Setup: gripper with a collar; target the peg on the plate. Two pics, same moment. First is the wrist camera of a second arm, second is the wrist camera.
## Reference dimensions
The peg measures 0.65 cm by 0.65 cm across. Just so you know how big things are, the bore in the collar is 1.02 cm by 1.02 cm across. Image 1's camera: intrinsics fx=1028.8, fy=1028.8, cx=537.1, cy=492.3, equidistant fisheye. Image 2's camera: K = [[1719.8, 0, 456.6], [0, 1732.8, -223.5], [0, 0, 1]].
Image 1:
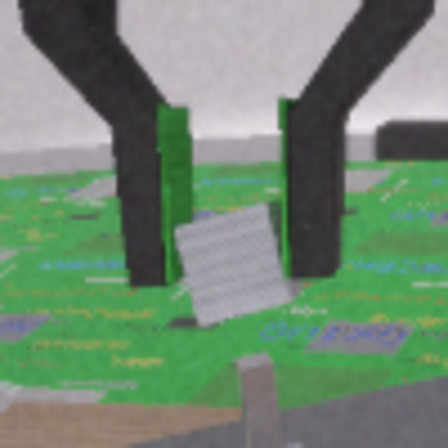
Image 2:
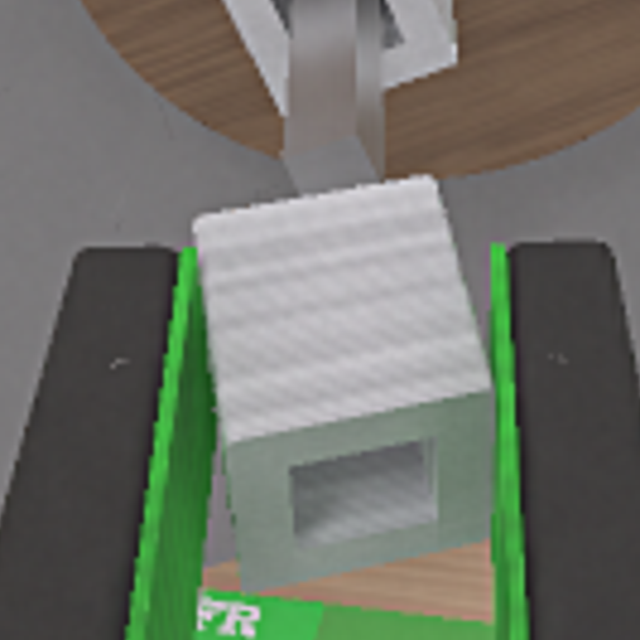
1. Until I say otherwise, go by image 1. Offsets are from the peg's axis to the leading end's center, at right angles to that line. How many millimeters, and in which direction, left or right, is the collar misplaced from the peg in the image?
1.2 mm, right
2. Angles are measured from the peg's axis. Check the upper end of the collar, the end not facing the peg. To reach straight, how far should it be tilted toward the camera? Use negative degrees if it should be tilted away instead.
14°
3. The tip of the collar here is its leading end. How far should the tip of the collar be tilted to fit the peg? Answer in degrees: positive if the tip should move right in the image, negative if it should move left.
-8°
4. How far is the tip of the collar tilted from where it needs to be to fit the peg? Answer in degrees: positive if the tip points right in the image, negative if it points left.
+8°
